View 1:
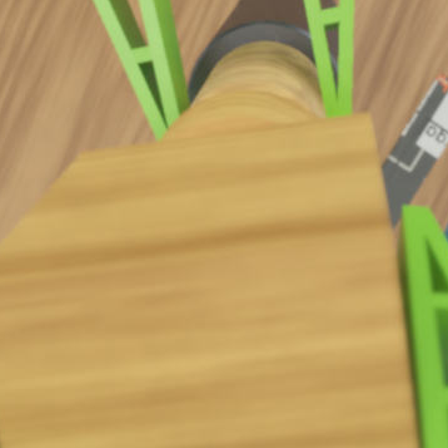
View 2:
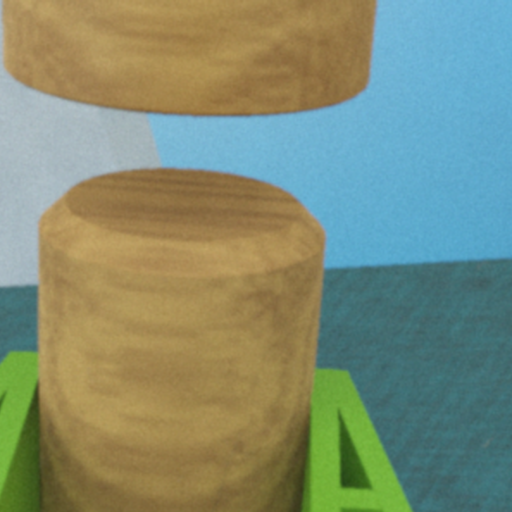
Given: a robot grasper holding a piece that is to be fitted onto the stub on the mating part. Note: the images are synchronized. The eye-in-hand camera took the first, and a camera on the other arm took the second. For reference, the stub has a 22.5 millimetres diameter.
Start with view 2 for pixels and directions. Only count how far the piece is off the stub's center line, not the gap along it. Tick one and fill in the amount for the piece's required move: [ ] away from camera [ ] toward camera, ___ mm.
Toward camera, 1.7 mm
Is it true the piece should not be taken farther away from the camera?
Yes
